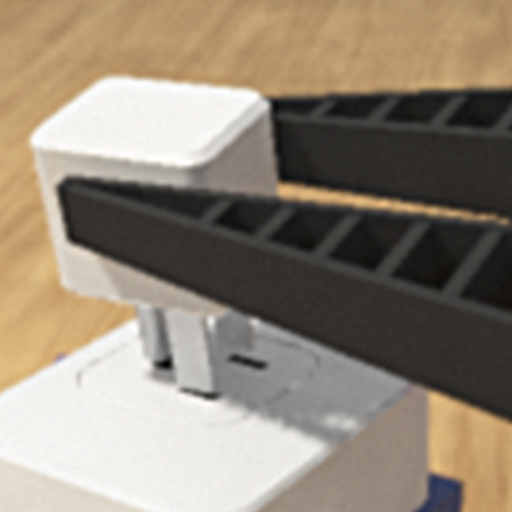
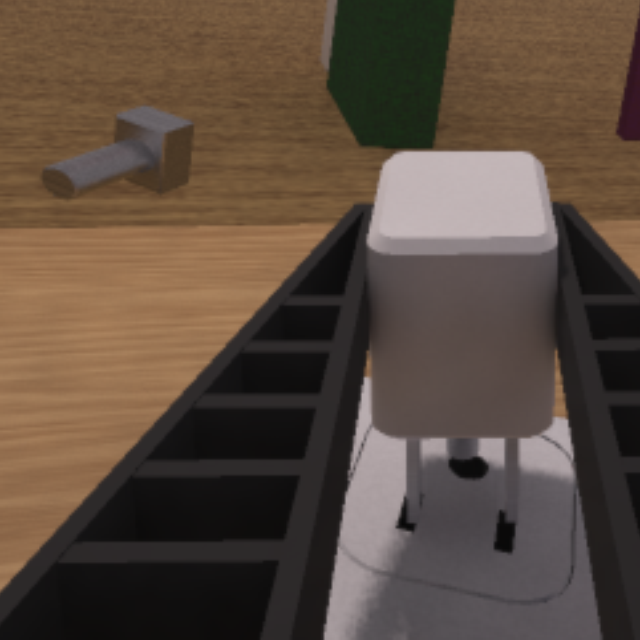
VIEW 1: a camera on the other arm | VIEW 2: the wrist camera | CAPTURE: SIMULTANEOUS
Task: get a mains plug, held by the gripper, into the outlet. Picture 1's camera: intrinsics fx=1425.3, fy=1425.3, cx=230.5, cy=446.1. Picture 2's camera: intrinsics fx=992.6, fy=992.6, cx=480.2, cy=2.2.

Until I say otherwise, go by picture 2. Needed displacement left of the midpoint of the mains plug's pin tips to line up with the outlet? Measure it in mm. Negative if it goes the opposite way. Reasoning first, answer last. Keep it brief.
Leading end at x=462, y=479, outlet at x=463, y=494
Gap along the axis ≈ 1.2 mm
Pushed straight in, it lands at x=461, y=487
Its miss has a component of 2.6 px left
Scale that way ≈ 7.37 px/mm
Offset = 2.6 / 7.37 = 0.4 mm
=> -0.4
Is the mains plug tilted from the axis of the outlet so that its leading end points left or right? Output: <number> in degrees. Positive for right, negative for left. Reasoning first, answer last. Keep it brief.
Leading end at x=462, y=479
30 mm back along its center line: x=462, y=279
If it were straight, that would be at x=496, y=280
The difference has a component of 33.6 px left
At about 7.72 px/mm, that's 33.6 / 7.72 = 4.4 mm
Its top leans asin(4.4 / 30) = 8° that way, so its leading end points right
=> 8
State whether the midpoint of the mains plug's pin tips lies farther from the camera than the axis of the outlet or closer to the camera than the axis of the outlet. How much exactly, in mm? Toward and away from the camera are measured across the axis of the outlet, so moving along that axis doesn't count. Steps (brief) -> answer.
Picture 2: leading end at x=462, y=479, outlet at x=463, y=494
Picture 1: leading end at x=189, y=362, outlet at x=198, y=369
Let g be the gap along the axis, d the offset away from picture 2's camera, and s the offset to the right in picture 2
s ≈ -0.4 mm
In picture 2 it looks 1.7 mm out along the axis: 0.78 g + 0.62 d = 1.7
In picture 1 it looks -1.2 mm across the axis (right is positive): -0.78 d + 0.62 s = -1.2
Solving: g = 1.2 mm, d = 1.2 mm
=> 1.2 mm farther
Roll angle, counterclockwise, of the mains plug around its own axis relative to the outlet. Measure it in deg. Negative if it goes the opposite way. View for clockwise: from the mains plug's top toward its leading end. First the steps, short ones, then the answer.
Across its leading end, its midline runs from x=410, y=480 to x=514, y=479
Matched to the outlet, that would run from x=411, y=475 to x=514, y=484
So it's rolled about 8° counterclockwise
=> 8
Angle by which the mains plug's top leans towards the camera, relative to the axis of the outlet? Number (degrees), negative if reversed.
1
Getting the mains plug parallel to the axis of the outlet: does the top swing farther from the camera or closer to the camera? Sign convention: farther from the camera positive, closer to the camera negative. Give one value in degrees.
1
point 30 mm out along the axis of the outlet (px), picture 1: x=185, y=188
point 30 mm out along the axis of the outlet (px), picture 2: x=497, y=294
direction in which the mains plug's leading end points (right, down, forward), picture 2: [0.00, 0.97, 0.22]
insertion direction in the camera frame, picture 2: [-0.15, 0.96, 0.22]
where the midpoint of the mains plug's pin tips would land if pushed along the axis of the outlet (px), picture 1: x=190, y=368
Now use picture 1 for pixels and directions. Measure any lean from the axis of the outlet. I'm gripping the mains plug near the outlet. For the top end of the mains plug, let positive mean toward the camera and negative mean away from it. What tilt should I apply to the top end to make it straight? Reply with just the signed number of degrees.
-7
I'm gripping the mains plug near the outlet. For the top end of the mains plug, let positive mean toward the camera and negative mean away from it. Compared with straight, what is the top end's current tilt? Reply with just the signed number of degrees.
7
